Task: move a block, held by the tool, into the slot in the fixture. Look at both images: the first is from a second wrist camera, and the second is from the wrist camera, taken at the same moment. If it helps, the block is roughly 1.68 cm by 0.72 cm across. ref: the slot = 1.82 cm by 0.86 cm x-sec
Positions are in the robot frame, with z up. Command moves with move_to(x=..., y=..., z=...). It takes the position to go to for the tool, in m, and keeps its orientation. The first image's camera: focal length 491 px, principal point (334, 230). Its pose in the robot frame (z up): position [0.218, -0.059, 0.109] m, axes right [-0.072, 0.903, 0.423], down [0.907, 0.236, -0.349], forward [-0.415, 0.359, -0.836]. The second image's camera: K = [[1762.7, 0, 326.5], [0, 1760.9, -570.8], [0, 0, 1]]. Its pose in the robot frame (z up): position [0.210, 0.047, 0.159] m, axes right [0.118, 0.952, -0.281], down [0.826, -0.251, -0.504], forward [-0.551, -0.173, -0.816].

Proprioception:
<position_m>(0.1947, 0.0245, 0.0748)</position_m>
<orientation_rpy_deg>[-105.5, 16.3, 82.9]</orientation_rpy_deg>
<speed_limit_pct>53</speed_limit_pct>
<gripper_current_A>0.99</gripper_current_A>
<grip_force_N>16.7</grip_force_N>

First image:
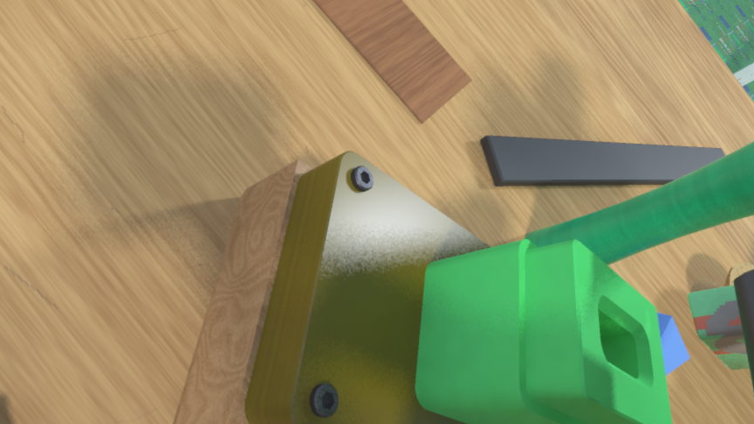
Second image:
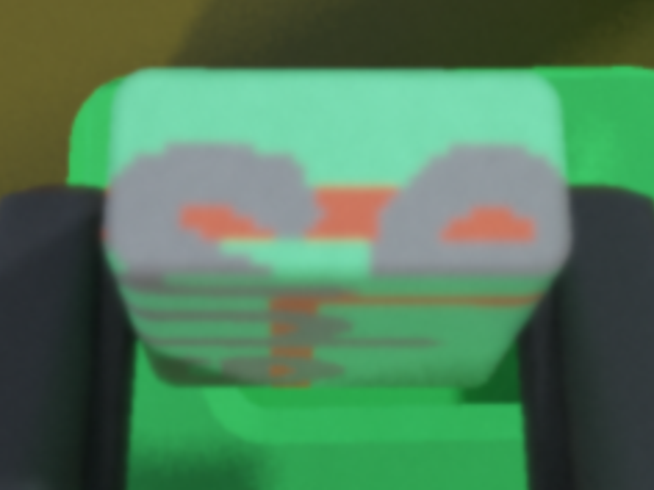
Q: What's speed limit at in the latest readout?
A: 53%
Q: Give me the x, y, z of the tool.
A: (0.1947, 0.0245, 0.0748)
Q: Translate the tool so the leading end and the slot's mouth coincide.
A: move_to(x=0.1941, y=0.0249, z=0.0613)
